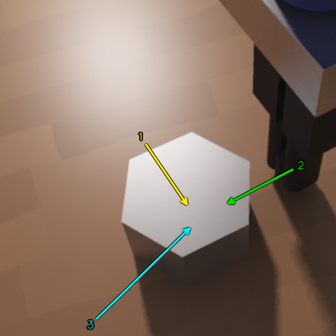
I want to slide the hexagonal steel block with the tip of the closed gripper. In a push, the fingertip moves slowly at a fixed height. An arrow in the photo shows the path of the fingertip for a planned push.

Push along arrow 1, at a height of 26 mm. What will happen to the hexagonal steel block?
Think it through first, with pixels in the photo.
The push goes from [146, 144] to [186, 204].
In the photo, it goes mostly down.
The center of mass is at [190, 210]. Projected to the push's height, it's at [189, 206].
The push's line passes through the center of mass.
Pushing down, through the center of mass, slides it with almost no turn.
Answer: It slides along with almost no turn.
